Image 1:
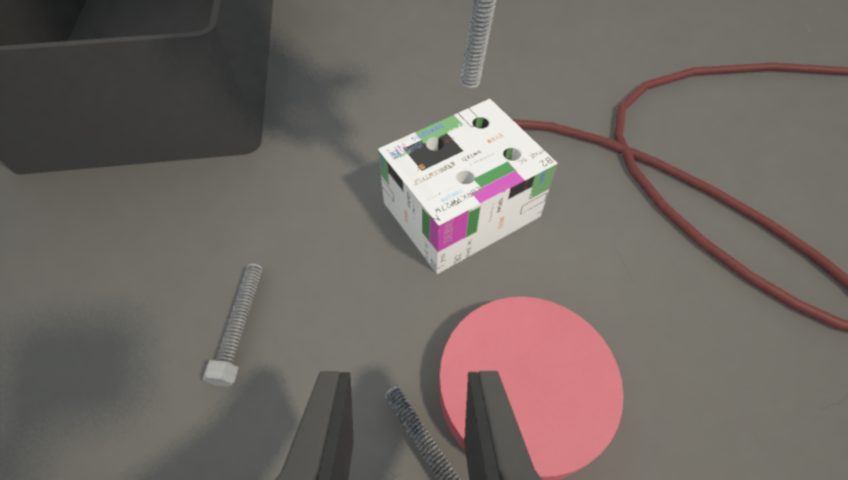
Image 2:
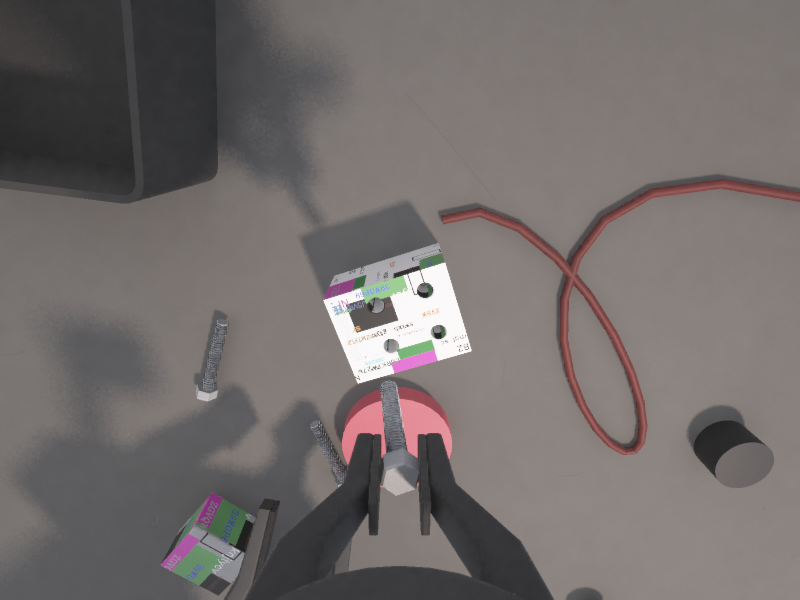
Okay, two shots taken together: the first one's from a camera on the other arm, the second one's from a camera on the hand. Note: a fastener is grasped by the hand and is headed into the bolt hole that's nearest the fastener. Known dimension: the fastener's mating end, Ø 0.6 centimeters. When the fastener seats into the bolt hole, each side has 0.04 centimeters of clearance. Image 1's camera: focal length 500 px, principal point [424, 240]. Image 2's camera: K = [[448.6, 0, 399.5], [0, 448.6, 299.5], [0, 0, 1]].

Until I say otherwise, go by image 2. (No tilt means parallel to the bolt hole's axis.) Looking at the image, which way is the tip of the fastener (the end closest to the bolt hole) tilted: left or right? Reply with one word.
left

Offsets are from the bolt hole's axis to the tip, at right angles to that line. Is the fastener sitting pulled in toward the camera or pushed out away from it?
Pulled in toward the camera, 4 mm.
